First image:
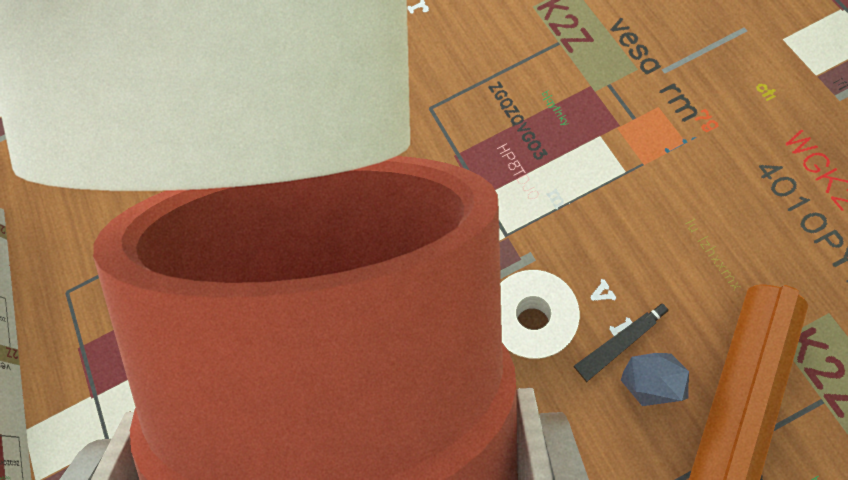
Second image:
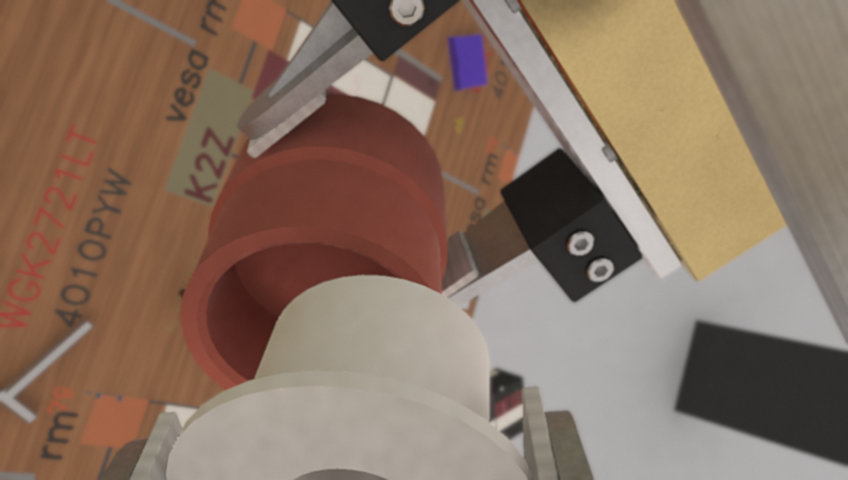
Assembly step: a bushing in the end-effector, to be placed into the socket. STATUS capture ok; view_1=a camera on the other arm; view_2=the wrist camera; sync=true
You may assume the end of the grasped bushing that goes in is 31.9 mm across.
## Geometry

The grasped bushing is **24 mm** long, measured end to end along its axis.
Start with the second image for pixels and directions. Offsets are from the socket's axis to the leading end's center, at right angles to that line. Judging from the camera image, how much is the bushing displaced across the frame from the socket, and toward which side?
10.6 mm toward the right

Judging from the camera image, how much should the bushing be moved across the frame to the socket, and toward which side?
10.6 mm toward the left

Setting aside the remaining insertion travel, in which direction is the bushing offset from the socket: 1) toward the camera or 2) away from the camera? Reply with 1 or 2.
1

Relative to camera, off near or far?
Near

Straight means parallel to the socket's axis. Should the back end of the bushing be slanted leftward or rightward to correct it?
It should be slanted rightward.

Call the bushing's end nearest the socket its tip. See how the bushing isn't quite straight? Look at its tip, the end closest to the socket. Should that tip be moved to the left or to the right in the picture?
Left

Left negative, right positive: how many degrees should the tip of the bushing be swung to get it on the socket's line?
-5.2°
